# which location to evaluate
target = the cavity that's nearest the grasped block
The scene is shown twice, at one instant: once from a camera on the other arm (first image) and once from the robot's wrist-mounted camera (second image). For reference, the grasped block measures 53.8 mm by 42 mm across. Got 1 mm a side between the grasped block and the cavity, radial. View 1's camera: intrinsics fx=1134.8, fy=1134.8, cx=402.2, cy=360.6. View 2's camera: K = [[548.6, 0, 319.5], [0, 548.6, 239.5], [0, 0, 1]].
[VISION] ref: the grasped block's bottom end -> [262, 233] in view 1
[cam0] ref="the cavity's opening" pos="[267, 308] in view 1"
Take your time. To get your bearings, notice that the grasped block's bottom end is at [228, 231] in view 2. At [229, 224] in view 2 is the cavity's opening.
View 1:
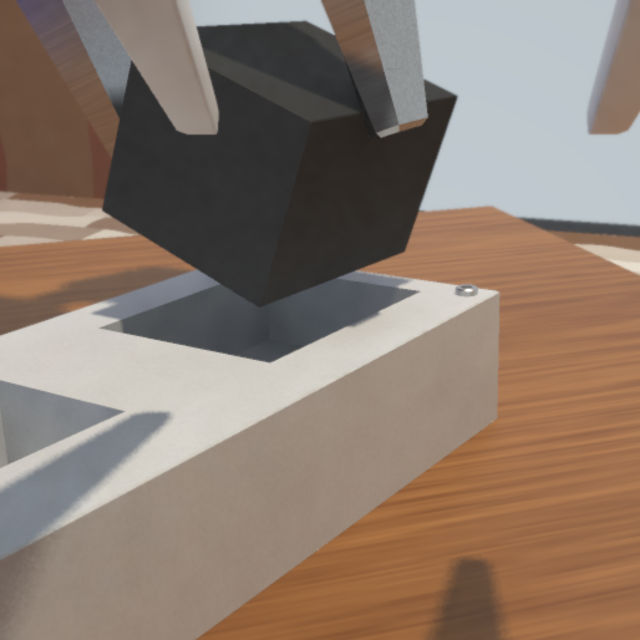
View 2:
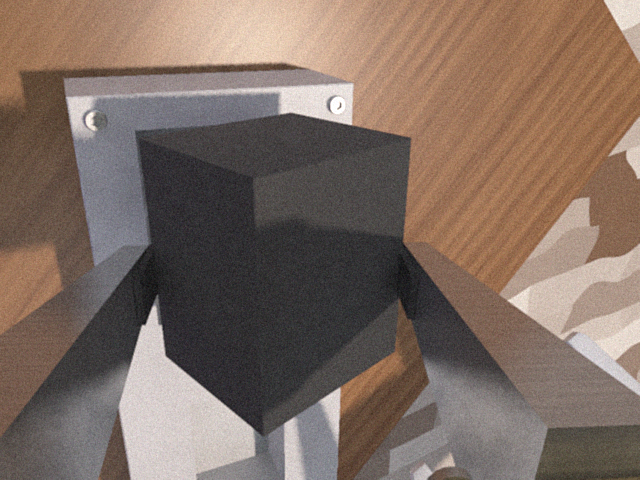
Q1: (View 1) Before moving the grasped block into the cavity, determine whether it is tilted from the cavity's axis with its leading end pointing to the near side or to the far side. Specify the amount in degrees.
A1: 12° to the far side
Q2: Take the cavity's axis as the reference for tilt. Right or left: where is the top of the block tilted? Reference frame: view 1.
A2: right
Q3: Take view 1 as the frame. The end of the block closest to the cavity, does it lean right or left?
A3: It leans left.
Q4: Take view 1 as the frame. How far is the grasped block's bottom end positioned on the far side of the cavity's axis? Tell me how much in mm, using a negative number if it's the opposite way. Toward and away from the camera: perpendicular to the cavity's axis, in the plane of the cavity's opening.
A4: 6
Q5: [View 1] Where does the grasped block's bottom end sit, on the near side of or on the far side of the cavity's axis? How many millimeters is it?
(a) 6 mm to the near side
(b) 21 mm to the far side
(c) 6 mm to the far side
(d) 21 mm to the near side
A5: c
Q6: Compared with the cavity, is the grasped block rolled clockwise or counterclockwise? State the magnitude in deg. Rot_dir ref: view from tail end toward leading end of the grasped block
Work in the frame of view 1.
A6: 0°
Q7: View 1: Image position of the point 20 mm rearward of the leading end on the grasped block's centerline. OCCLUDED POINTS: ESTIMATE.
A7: [285, 148]
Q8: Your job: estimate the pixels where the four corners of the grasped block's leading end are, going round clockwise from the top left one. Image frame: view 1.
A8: [101, 211], [264, 174], [404, 252], [259, 308]
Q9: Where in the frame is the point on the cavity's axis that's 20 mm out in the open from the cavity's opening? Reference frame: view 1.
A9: [262, 217]
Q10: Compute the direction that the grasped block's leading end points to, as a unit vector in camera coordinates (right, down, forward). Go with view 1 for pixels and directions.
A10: [-0.30, 0.83, 0.47]
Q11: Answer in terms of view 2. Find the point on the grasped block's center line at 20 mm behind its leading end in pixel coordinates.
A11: [281, 256]
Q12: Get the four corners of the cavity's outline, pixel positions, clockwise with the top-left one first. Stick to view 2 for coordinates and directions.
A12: [134, 130], [302, 118], [301, 296], [158, 325]
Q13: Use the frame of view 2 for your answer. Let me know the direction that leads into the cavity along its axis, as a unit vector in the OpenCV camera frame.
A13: [-0.41, -0.38, 0.83]
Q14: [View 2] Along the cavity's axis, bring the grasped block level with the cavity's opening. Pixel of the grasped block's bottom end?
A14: [214, 210]
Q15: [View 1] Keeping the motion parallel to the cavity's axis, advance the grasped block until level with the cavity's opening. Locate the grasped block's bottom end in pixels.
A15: [265, 301]
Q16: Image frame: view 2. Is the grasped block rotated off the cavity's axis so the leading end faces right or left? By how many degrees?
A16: 21° left
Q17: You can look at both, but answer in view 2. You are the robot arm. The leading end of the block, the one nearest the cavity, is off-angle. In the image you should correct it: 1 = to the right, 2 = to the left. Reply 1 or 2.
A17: 1
